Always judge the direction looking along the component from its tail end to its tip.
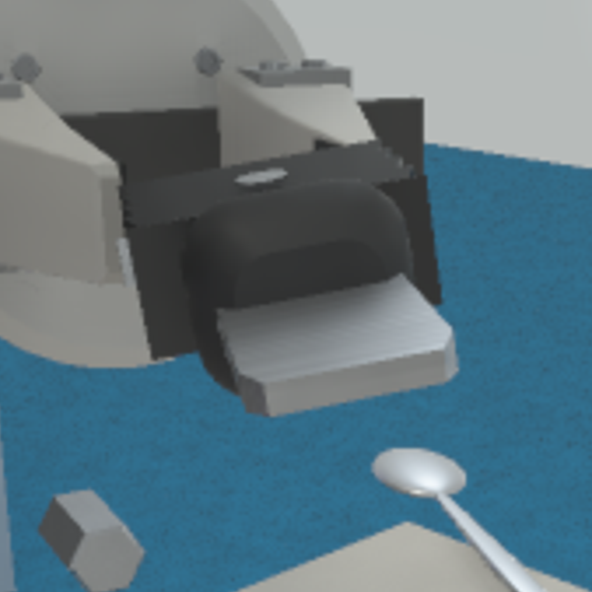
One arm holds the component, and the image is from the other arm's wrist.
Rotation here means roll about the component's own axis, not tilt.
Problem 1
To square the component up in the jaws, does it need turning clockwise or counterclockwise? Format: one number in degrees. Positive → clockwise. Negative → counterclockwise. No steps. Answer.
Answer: -8
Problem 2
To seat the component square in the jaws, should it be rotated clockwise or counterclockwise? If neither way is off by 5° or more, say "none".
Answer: Counterclockwise
